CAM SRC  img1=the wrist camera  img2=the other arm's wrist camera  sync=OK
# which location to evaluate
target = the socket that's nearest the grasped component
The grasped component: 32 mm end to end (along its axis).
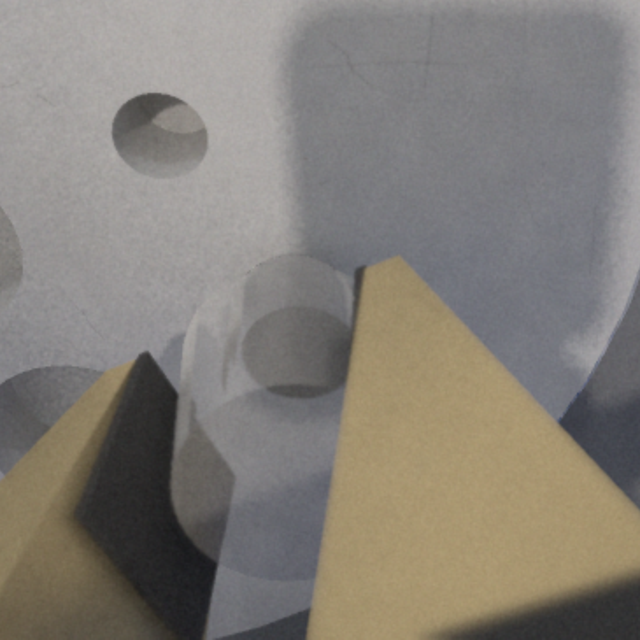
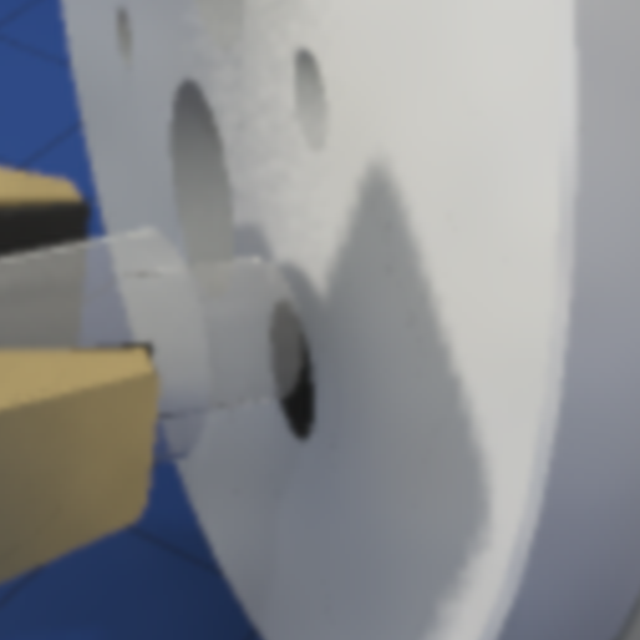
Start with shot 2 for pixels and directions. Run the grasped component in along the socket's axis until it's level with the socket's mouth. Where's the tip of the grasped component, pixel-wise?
(308, 322)
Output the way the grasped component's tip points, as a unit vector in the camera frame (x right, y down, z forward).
[0.92, -0.10, 0.39]
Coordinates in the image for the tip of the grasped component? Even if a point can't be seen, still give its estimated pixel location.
(271, 328)
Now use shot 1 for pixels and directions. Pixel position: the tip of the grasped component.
(292, 308)
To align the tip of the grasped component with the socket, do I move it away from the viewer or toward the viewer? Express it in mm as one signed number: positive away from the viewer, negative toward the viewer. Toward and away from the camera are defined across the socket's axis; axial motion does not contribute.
9.7
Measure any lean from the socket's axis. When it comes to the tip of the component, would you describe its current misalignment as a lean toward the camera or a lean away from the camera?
Away
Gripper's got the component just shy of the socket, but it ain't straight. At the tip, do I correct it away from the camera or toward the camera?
Toward
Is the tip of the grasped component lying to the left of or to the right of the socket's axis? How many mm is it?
Left, 1.4 mm
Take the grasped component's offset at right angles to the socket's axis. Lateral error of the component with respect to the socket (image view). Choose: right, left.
Left
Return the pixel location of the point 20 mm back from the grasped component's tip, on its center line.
(293, 406)
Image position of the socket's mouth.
(300, 354)
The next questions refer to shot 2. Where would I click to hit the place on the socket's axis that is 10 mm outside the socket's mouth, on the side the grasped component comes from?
(196, 384)
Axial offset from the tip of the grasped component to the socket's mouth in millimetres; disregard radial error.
3.9 mm
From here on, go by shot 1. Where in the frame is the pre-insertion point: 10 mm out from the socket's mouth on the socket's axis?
(295, 409)
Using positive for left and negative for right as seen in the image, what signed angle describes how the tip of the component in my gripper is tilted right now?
3°
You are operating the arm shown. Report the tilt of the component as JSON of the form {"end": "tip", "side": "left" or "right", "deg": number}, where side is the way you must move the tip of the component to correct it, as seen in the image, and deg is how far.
{"end": "tip", "side": "right", "deg": 3}
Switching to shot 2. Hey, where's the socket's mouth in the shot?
(292, 370)
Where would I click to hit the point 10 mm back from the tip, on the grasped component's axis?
(177, 341)
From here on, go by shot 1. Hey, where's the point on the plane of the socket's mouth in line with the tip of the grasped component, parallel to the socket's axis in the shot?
(294, 289)
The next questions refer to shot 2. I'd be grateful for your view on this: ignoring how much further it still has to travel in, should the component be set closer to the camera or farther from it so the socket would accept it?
farther
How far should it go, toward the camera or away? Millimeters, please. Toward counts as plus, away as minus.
-8.7 mm
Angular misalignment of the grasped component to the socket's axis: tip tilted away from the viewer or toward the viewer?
Away
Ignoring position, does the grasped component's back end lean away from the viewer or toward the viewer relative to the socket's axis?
Toward
